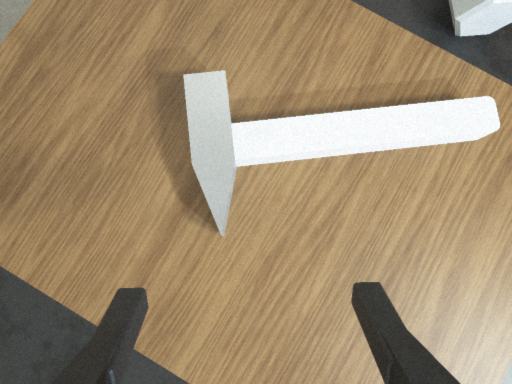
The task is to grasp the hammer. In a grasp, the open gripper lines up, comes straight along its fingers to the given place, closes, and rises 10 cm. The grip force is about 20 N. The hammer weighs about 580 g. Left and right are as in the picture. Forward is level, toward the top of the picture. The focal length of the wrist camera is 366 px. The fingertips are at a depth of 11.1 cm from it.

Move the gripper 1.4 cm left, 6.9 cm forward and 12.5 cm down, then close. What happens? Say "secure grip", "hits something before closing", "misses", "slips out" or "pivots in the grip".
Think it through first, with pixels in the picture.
Open fingertips: [181, 165] and [274, 163]
Their height above the table: 2.0 cm
Way in: clear.
The fingers overlap it by 1.1 cm from their tips.
Width at the pads: 2.7 cm
Once gripped, the pads press on it about 10° from head-on.
Weight: about 580 g
Center of mass: [228, 140]
The pads can hold that.
Answer: secure grip

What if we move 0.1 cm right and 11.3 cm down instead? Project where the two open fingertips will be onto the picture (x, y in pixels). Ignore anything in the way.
[200, 272] and [302, 269]
